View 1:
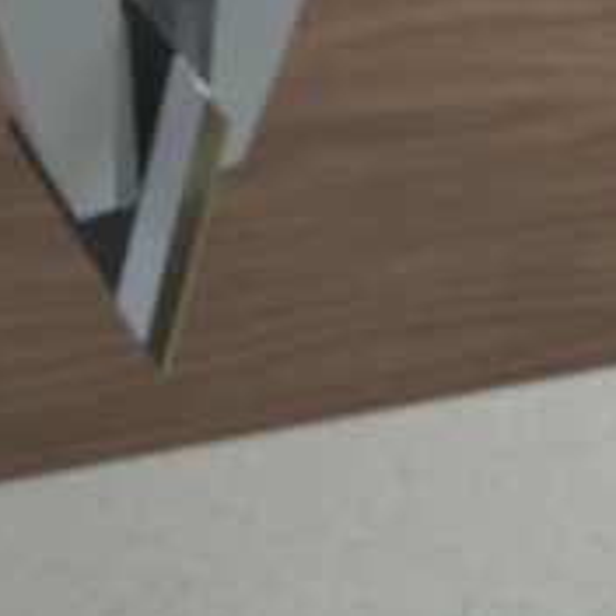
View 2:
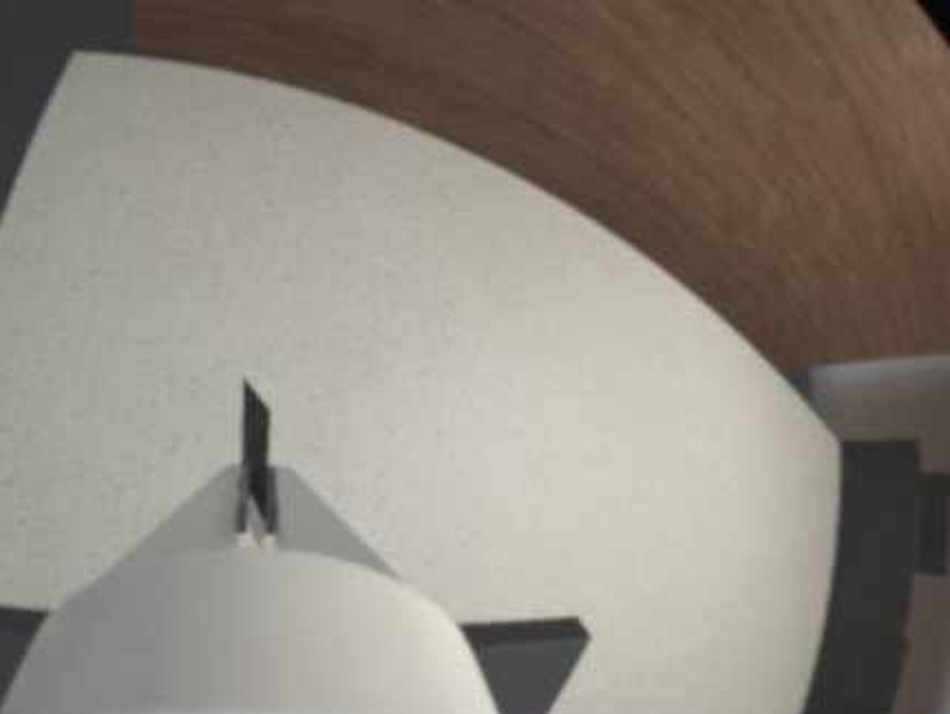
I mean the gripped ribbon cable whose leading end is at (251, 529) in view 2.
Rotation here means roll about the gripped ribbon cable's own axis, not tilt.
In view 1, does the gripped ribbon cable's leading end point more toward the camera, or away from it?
toward
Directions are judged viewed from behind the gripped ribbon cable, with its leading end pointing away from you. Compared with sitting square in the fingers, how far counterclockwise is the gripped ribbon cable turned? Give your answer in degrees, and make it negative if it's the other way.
14
